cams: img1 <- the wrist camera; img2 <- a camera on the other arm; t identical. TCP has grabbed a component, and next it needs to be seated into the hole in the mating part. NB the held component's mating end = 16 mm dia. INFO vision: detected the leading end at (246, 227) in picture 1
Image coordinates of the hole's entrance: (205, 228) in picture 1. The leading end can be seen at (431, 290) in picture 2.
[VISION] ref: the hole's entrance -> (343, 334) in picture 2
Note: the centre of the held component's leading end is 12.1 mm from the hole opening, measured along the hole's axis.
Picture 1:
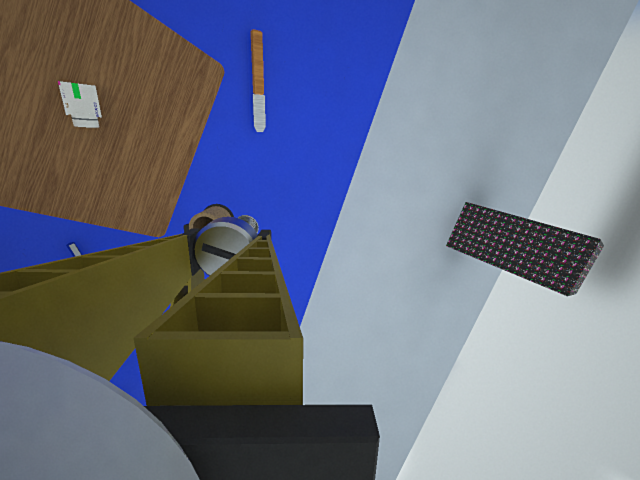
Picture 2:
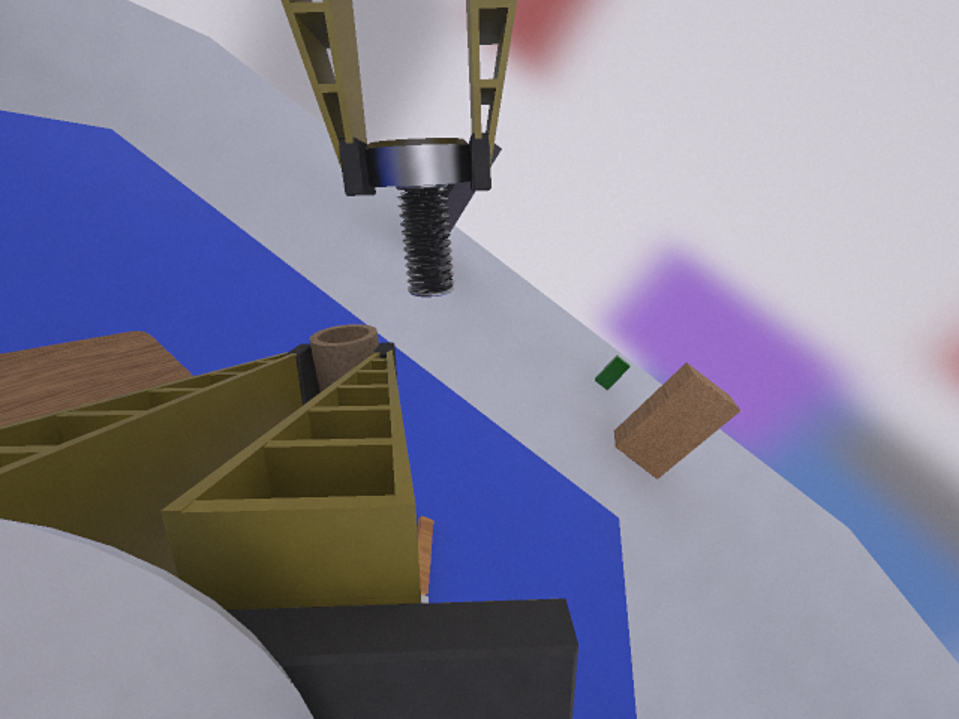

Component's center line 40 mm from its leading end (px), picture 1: (226, 250)
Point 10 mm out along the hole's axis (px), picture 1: (199, 232)
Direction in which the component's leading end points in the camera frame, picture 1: [-0.02, -0.33, 0.94]
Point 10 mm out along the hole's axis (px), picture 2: (338, 305)
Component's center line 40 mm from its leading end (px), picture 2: (418, 158)
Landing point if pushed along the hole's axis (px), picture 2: (434, 325)
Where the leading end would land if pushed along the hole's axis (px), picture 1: (250, 222)

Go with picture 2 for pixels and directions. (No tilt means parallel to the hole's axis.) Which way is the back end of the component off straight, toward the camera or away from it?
Toward the camera, by 2°.

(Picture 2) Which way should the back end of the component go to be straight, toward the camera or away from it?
Away from the camera, by 2°.

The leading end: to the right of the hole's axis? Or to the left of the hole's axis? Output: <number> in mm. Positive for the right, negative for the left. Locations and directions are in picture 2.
30.4

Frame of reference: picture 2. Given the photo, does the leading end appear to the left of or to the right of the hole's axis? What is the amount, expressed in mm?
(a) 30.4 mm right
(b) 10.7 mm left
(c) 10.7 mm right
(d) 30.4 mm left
a

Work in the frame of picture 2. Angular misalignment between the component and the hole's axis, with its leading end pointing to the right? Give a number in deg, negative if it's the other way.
1
